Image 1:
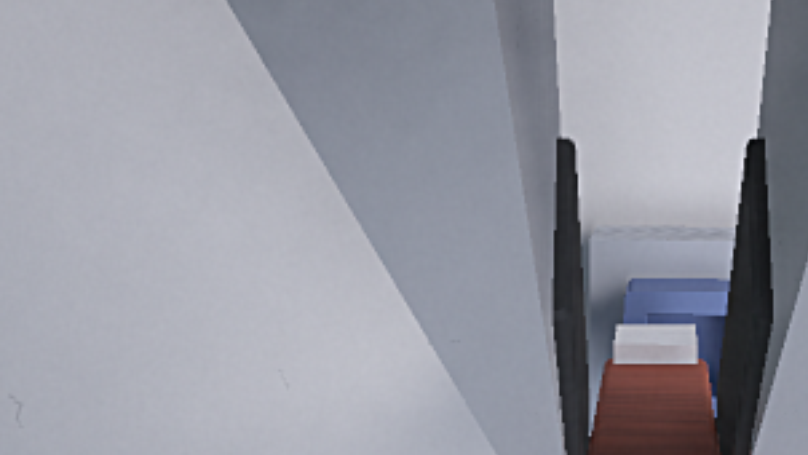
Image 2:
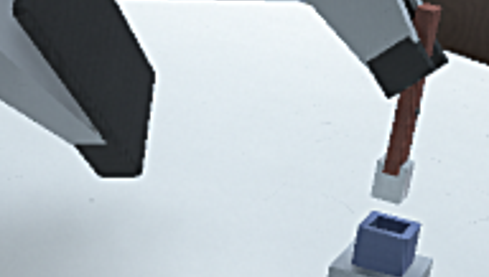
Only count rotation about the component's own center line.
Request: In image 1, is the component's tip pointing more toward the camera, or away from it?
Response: Away
